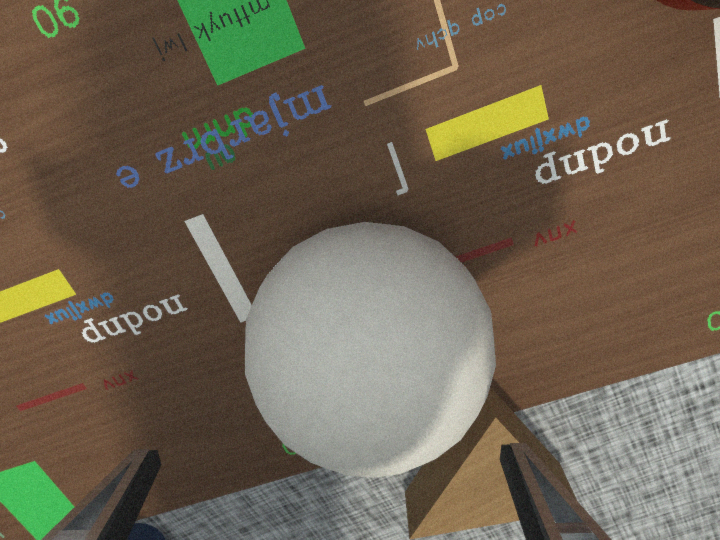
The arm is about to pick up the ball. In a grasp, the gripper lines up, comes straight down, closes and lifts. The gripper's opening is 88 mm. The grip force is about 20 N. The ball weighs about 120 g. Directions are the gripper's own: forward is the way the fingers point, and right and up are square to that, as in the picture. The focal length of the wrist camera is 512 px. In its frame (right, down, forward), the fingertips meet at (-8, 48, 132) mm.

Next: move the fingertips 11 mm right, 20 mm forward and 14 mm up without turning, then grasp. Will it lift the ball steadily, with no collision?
Yes.

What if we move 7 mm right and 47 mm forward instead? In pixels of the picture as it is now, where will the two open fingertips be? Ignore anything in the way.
(227, 353) and (485, 348)

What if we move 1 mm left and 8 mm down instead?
(163, 479) and (494, 474)

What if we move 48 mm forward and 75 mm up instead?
(171, 130) and (482, 123)

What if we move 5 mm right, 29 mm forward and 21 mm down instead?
(218, 438) and (487, 434)

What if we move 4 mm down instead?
(163, 465) and (498, 460)

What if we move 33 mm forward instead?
(197, 377) and (473, 373)
